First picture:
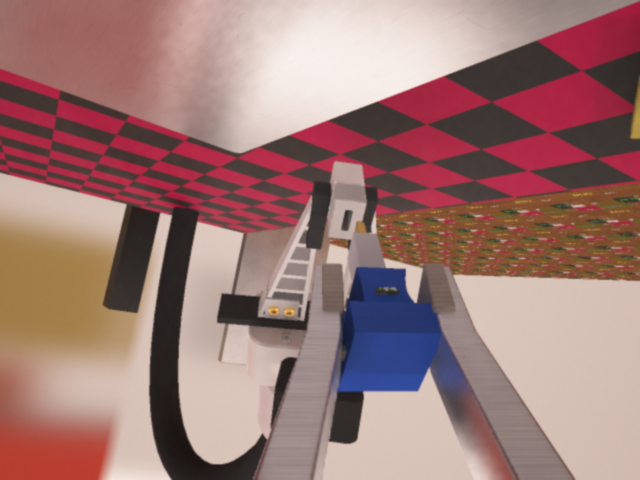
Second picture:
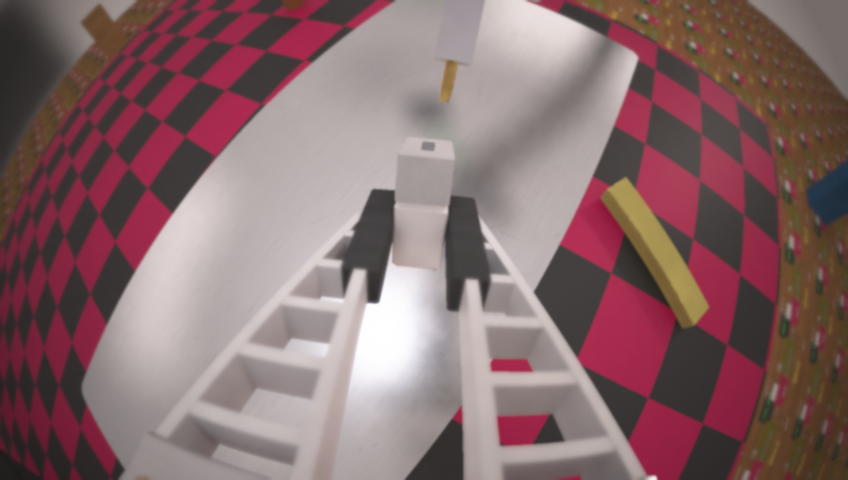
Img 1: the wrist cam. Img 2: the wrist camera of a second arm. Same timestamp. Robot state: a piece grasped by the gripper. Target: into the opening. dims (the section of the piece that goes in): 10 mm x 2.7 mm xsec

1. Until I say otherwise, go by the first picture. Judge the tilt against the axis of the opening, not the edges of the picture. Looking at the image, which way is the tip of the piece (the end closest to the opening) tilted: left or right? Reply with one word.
left
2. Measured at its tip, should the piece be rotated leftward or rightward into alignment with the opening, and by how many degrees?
Rightward, 5°
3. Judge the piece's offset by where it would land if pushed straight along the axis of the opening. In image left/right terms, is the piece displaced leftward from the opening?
No
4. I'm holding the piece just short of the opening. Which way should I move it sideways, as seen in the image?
Left.
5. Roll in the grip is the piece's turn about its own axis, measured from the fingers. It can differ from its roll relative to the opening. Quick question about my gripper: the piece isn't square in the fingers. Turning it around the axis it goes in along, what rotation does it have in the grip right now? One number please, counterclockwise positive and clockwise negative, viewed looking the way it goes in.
-8°
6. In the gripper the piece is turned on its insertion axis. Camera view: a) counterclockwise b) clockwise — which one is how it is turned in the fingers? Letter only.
b
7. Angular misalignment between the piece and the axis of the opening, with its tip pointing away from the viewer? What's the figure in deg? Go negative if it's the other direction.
-1
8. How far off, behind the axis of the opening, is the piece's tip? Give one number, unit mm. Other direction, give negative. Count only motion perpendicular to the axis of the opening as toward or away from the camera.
-4.2
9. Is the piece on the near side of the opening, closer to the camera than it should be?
Yes
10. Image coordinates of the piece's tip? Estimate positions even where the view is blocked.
(357, 228)
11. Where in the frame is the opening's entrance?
(346, 220)
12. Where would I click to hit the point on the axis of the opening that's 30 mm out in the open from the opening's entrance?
(350, 273)
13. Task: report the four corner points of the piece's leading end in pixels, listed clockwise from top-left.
(356, 220), (361, 221), (358, 235), (353, 235)
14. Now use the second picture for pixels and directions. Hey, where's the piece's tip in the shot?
(443, 101)
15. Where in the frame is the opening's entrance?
(428, 145)
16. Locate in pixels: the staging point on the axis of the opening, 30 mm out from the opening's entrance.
(440, 19)
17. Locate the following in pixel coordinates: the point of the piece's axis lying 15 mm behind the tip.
(455, 42)
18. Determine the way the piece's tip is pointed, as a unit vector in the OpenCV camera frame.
[-0.18, 0.87, 0.47]
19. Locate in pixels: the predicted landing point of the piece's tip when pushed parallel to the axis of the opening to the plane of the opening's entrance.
(439, 143)
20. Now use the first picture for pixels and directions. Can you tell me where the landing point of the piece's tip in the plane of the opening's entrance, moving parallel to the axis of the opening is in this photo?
(355, 211)
